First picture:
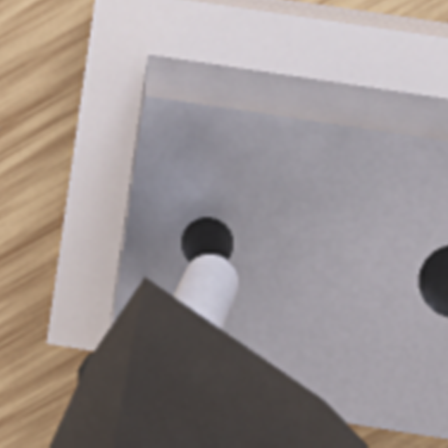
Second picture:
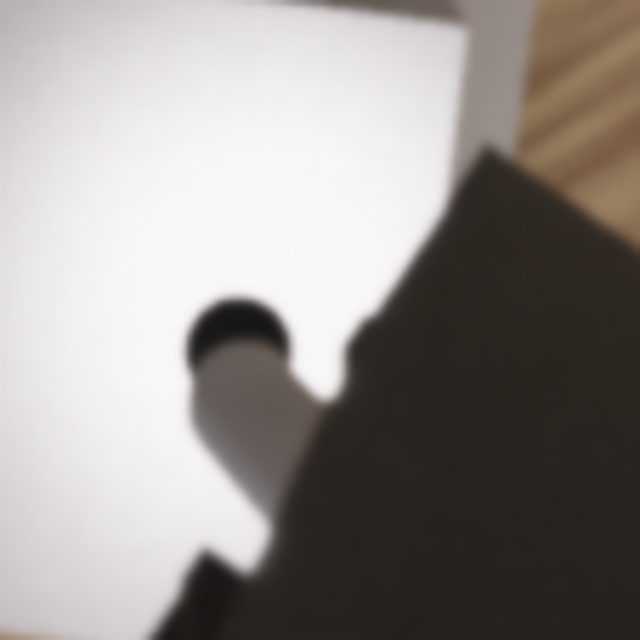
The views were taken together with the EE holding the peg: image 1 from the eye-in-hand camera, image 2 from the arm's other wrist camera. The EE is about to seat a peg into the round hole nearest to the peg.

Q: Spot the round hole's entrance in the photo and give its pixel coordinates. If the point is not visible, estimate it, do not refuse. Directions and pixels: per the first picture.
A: x=207, y=243
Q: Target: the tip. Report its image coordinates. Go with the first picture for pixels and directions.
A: x=211, y=281
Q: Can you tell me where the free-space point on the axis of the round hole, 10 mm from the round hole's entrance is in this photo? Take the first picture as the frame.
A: x=210, y=267
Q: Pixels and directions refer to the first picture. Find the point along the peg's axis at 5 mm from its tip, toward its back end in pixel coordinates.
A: x=203, y=298
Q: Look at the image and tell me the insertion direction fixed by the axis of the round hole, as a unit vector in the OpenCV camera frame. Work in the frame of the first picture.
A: [0.06, -0.01, 1.00]
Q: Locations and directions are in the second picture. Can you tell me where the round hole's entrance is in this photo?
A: x=238, y=350
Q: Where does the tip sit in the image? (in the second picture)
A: x=242, y=403
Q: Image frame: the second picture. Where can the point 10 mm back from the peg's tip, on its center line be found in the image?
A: x=291, y=455
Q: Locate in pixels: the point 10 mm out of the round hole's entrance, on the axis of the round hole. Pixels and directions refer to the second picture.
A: x=243, y=413
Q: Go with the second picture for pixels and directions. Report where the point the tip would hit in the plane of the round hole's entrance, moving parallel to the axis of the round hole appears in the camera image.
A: x=237, y=331
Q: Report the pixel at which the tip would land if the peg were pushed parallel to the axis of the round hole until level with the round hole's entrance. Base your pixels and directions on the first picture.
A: x=207, y=251
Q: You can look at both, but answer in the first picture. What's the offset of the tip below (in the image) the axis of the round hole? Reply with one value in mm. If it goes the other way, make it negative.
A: 0.9
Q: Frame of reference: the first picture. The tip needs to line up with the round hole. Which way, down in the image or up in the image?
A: up
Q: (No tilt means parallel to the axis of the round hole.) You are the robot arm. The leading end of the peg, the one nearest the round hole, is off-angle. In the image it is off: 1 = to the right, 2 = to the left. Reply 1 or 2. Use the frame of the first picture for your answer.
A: 1
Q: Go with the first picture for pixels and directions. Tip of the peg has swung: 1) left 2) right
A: 2
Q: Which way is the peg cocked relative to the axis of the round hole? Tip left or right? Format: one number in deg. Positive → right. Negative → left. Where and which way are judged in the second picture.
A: -11
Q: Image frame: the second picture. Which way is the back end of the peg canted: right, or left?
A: It's canted right.
